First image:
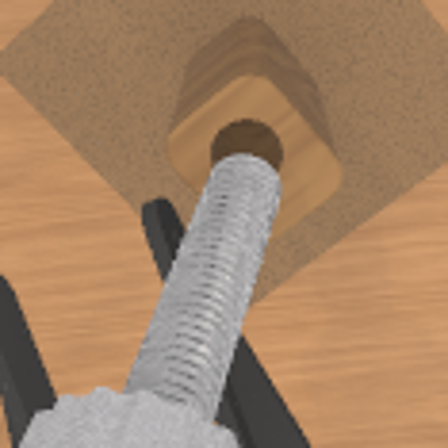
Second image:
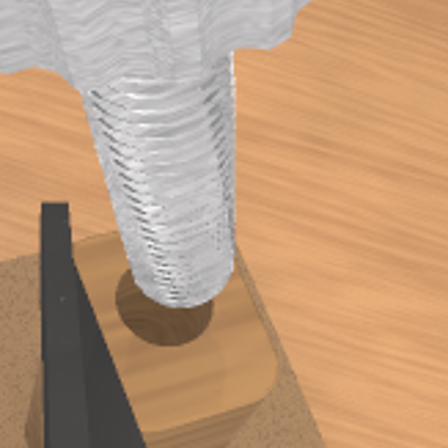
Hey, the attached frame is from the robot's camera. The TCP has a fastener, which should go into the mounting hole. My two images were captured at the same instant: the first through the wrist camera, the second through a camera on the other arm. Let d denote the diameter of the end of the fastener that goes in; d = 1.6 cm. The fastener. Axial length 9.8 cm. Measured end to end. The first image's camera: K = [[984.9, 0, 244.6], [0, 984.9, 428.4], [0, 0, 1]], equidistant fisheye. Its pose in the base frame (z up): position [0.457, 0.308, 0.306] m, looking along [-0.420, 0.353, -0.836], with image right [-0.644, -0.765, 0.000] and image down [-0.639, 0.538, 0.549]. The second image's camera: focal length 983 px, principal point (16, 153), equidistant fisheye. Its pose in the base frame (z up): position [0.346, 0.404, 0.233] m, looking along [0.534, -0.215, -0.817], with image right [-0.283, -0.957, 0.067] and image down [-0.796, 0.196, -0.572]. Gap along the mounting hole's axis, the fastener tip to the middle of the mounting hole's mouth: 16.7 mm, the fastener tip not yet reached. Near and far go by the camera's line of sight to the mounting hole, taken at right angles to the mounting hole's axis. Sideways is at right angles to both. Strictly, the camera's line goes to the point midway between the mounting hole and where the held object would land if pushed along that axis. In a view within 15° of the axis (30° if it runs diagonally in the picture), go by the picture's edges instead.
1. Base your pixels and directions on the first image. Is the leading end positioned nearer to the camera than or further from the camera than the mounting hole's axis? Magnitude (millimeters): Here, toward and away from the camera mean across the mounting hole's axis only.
Further, 1.7 mm
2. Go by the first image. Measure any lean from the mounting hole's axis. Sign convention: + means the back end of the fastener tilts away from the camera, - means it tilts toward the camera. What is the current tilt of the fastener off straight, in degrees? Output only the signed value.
+13
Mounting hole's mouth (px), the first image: (246, 153)
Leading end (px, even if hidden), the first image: (246, 184)
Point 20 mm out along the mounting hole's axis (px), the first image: (246, 182)
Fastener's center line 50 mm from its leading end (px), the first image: (192, 337)
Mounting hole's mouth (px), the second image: (165, 300)
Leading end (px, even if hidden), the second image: (182, 259)
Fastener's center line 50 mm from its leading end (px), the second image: (158, 90)
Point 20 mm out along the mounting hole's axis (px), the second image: (191, 240)
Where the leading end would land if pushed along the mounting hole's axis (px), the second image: (161, 308)
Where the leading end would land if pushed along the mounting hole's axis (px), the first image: (246, 160)
